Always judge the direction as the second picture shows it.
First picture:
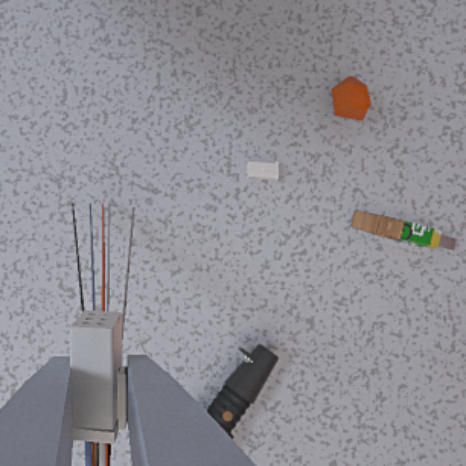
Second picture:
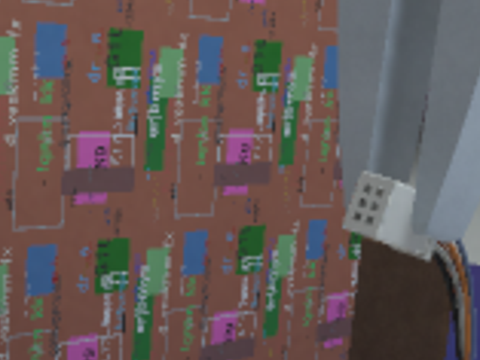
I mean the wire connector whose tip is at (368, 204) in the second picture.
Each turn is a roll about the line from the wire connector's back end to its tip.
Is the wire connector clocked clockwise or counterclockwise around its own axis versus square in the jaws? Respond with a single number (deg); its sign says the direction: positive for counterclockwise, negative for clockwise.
-12
